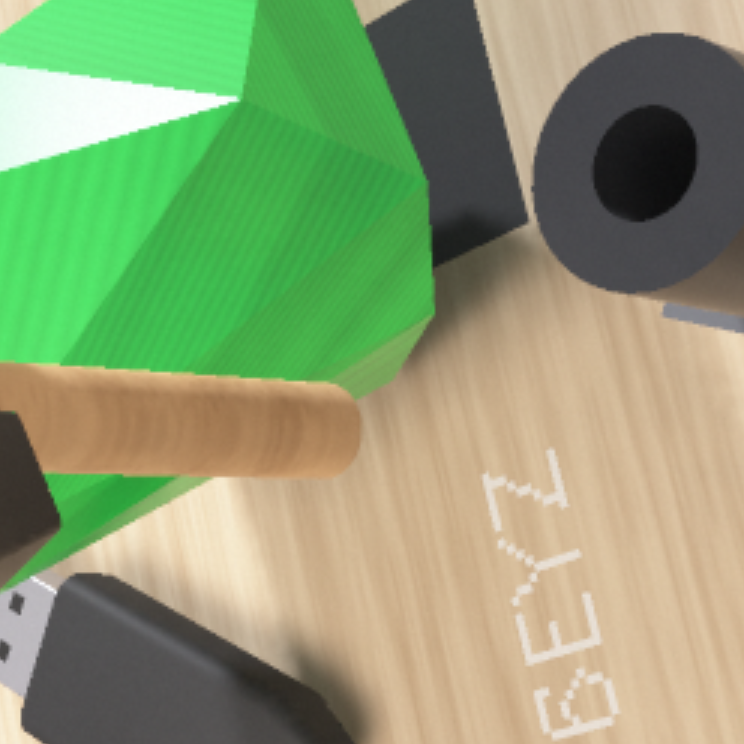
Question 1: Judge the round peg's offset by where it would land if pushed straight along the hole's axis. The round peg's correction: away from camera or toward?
Toward the camera.
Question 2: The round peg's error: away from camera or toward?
Away from the camera.
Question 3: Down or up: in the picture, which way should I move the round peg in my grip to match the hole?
up
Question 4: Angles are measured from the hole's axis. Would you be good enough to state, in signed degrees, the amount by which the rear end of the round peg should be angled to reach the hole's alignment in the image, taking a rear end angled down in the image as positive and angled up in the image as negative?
-2.1°
